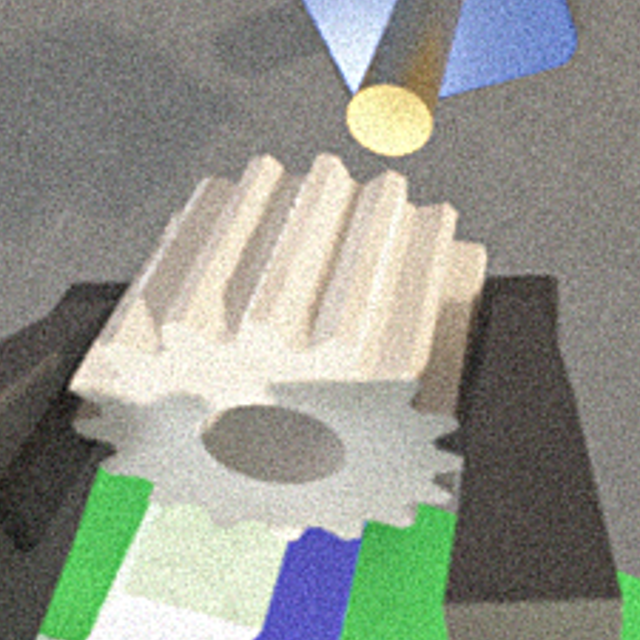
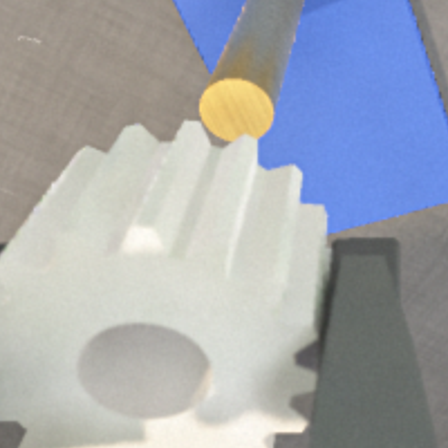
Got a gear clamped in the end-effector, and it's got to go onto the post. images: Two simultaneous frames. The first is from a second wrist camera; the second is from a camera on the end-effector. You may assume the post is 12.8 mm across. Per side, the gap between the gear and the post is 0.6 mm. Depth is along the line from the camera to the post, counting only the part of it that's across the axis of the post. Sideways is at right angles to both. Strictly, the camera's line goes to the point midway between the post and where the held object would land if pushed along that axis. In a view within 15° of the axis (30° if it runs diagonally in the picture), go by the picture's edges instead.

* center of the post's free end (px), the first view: (389, 120)
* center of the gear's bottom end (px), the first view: (334, 275)
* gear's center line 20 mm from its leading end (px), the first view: (281, 425)
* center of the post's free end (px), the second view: (236, 111)
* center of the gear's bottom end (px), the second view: (190, 244)
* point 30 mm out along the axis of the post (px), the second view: (198, 219)
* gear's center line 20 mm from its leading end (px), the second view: (151, 356)
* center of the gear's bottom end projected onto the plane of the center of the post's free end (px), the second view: (237, 114)
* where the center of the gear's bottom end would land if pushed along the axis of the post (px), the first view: (389, 118)
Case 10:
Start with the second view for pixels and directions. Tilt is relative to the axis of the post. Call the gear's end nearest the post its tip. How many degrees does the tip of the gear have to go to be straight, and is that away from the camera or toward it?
3.8°, toward the camera
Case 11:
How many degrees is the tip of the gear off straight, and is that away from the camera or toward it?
3.8°, away from the camera
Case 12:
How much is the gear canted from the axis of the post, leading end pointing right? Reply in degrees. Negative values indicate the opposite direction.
0.0
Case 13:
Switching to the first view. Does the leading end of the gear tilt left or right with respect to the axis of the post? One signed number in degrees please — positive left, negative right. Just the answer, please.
-0.1
